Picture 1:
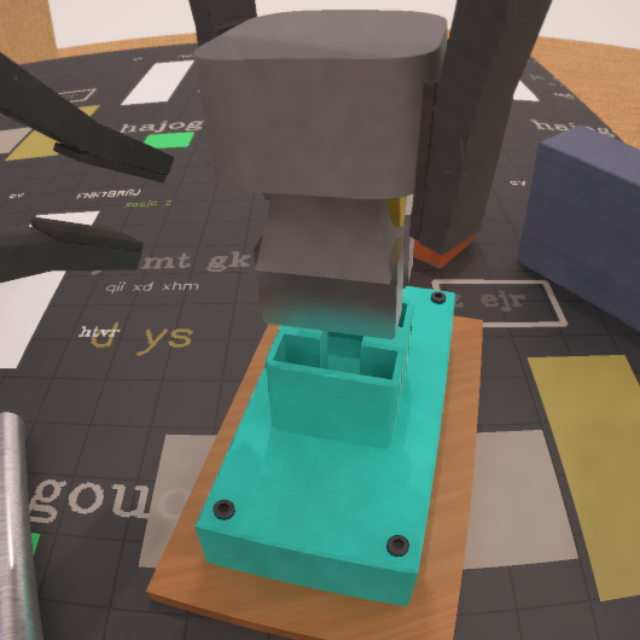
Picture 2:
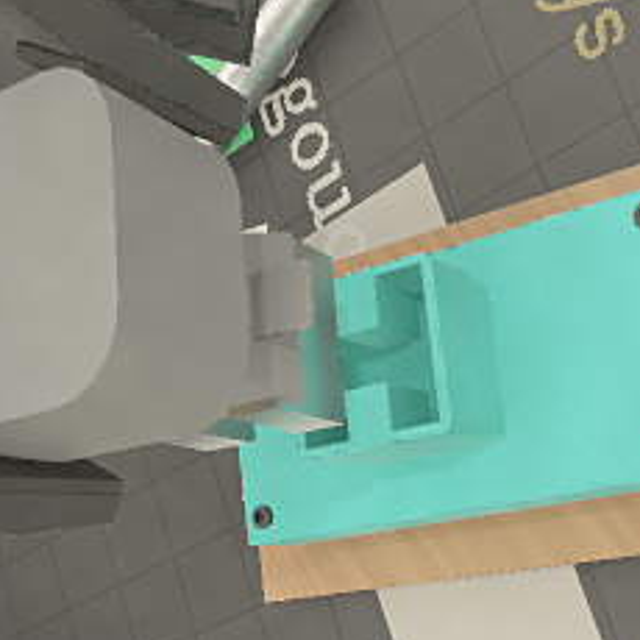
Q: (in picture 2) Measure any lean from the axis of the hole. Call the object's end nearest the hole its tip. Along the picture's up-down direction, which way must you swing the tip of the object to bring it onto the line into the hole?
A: Upward
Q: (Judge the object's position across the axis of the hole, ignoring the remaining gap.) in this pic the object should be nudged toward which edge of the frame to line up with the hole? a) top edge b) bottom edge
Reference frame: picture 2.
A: a
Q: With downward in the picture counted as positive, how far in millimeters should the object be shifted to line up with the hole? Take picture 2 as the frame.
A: -4 mm
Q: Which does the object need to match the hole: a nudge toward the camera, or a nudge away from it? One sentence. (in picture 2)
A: It needs a nudge toward the camera.
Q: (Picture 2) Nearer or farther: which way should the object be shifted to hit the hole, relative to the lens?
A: Nearer
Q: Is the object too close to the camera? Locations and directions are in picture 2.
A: No.
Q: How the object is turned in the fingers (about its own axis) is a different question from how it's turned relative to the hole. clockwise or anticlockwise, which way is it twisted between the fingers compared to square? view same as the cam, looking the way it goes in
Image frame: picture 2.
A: anticlockwise
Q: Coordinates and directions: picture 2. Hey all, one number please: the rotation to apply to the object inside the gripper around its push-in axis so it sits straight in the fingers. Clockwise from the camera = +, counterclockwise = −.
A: 31°
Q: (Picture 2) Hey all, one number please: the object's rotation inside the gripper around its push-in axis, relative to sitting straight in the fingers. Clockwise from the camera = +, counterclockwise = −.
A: -31°
